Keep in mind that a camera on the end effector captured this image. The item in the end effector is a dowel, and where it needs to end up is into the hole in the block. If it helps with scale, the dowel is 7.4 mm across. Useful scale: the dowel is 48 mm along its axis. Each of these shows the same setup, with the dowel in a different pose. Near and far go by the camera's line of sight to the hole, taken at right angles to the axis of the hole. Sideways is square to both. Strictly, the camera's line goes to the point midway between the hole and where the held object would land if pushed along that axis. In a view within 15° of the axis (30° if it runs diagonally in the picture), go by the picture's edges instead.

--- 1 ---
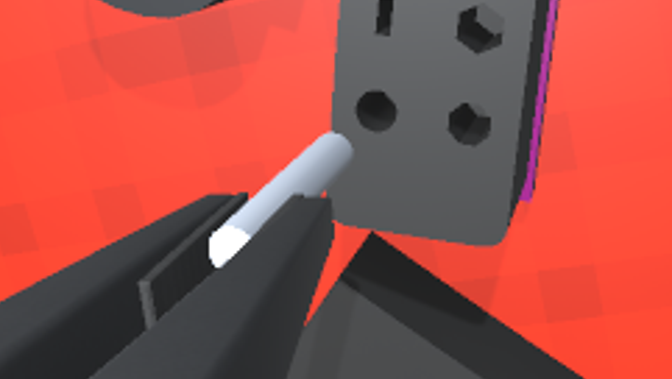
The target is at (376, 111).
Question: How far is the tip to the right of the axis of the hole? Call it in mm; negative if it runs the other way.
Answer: 0
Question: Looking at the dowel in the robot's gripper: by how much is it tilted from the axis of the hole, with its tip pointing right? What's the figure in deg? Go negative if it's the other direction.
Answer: 0
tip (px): (333, 152)

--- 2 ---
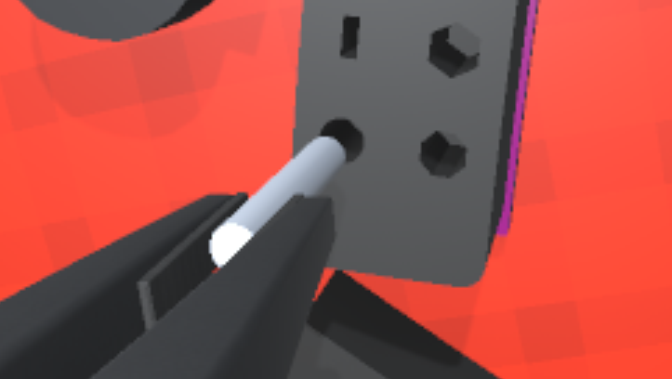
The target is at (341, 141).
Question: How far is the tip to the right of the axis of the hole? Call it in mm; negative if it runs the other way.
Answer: 0
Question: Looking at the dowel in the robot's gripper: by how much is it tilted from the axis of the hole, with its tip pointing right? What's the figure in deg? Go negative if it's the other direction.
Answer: 0
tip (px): (326, 156)

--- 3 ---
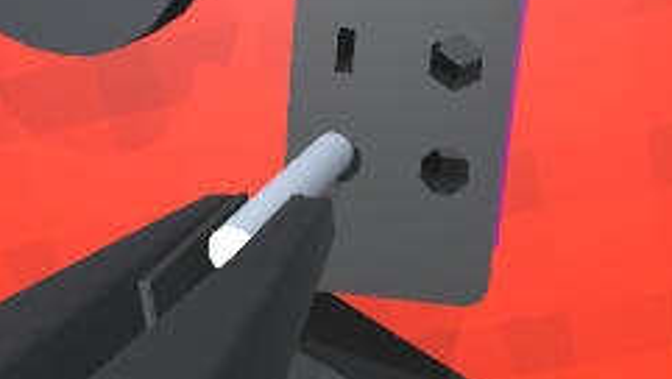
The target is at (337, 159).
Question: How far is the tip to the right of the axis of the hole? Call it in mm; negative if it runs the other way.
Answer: 0
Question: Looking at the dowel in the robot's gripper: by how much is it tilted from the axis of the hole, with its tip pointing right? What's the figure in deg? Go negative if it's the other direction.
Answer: +7
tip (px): (333, 152)

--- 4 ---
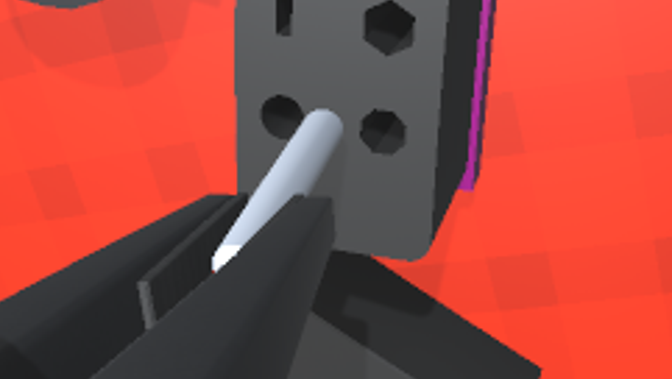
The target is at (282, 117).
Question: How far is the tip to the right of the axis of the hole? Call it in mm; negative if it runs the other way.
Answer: +11
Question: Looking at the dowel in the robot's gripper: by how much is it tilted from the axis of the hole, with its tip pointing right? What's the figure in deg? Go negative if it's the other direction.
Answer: -4
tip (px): (323, 127)

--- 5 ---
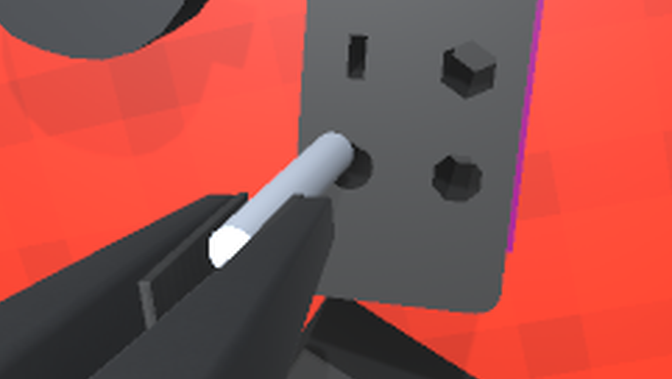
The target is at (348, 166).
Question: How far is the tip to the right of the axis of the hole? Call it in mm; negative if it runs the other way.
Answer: -2
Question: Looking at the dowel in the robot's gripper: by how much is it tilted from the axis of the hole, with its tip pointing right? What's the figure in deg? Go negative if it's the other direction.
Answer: +5
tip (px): (333, 152)

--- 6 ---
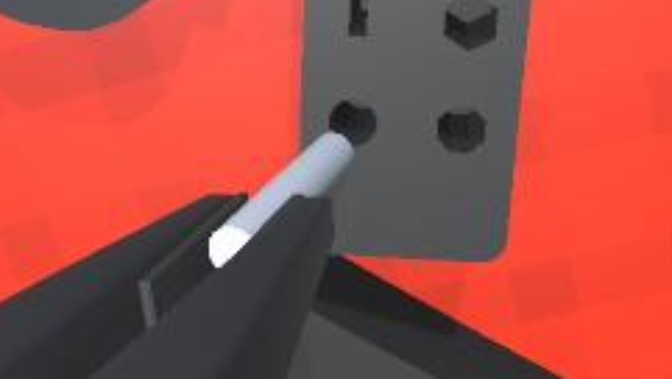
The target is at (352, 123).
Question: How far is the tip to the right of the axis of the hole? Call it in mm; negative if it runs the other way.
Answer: -2
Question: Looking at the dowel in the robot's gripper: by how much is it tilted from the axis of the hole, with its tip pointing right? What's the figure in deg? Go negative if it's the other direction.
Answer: +11
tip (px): (333, 152)
